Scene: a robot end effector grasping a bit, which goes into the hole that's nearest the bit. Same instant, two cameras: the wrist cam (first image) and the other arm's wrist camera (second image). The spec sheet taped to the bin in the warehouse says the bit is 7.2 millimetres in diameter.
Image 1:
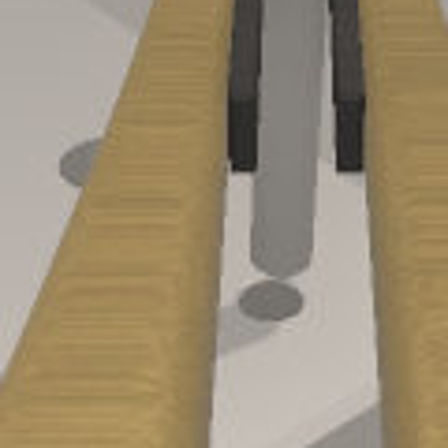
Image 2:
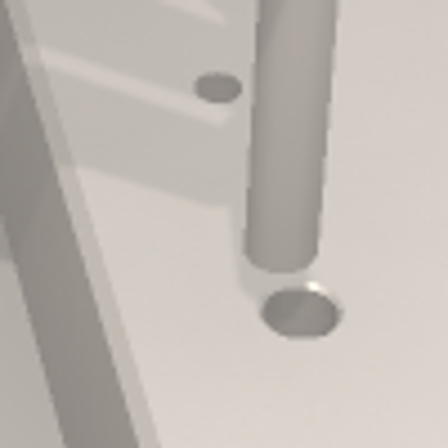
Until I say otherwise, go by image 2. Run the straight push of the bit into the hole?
Not yet. Swing the bit's tail end 3° to the right, pivoting on its lower end. Shift the bit 3 mm to the right. Then guide it straight in.
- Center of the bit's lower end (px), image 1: (280, 261)
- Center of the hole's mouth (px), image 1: (271, 297)
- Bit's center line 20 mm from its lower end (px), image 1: (287, 118)
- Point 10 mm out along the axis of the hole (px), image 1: (271, 229)
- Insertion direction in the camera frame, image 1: [-0.01, 0.91, 0.41]
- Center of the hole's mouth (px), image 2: (300, 309)
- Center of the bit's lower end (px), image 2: (280, 254)
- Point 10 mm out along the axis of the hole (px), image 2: (311, 234)
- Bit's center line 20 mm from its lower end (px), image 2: (291, 95)
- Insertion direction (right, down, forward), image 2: [0.04, 0.66, 0.75]
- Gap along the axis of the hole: 7 mm
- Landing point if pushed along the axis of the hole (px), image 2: (273, 308)
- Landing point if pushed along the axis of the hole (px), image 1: (280, 311)
